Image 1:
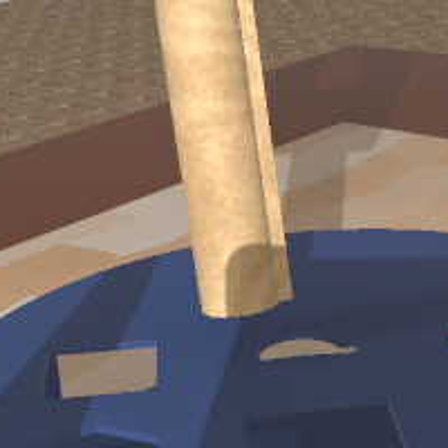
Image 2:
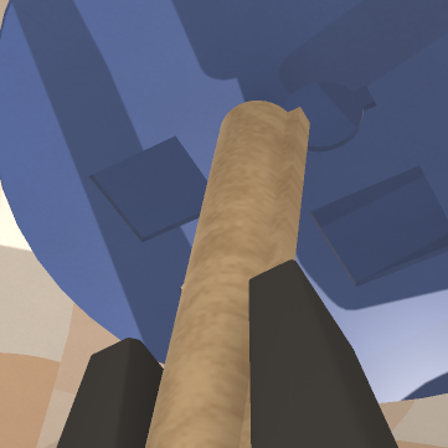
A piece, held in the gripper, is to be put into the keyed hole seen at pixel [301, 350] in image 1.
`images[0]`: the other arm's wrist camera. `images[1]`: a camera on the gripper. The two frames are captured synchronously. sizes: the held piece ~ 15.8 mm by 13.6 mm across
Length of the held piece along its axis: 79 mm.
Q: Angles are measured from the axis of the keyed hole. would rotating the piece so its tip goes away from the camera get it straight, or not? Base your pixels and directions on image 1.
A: yes

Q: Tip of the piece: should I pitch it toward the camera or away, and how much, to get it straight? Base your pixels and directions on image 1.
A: Away, 7°

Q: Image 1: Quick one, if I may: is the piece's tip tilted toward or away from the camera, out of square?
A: Toward

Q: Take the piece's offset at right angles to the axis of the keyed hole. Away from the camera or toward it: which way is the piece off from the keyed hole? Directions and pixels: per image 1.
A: away

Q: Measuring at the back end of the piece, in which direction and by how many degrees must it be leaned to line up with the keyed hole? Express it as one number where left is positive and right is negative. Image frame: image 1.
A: -5°

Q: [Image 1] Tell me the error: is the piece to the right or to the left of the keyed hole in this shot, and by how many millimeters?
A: To the left, 9.9 millimeters

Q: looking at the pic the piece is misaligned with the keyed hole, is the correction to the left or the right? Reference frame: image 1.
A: to the right

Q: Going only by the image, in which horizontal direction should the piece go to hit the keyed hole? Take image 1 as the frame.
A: Rightward
